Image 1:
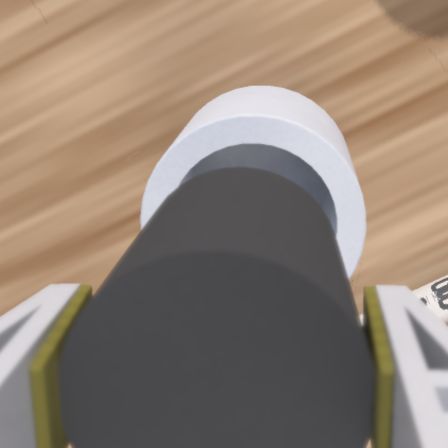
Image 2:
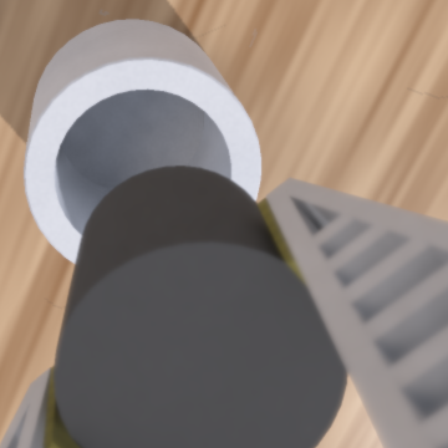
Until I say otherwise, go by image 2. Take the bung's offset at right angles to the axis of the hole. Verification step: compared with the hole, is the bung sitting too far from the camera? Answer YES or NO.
YES
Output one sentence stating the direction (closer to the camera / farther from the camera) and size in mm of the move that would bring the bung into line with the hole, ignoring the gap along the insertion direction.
Move it 3.8 mm closer to the camera.
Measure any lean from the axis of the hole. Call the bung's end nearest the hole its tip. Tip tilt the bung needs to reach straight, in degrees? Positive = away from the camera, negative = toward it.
-3°
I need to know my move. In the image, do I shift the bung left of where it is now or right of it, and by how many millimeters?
Left of it, 2.1 mm
